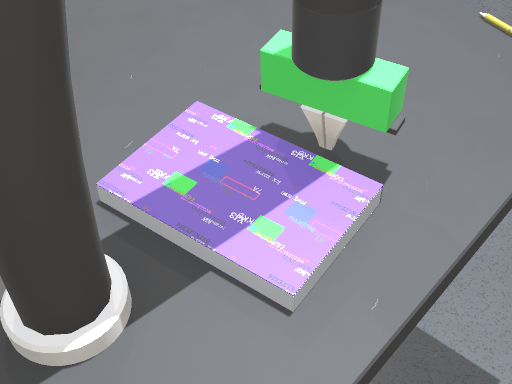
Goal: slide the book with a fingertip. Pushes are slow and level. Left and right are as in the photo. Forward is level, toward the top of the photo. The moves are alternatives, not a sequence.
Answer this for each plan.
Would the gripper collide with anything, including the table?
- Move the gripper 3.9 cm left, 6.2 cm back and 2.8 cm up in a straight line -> Yes
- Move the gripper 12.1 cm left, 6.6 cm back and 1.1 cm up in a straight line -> Yes
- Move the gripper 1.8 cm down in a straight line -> Yes
